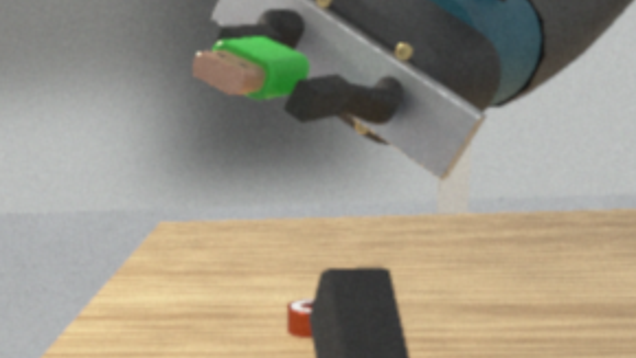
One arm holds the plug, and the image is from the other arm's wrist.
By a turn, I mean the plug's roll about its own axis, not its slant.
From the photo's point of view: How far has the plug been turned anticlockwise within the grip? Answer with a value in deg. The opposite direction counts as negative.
10

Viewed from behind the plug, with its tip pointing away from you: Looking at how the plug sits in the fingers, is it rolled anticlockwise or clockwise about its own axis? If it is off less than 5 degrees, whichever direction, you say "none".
clockwise
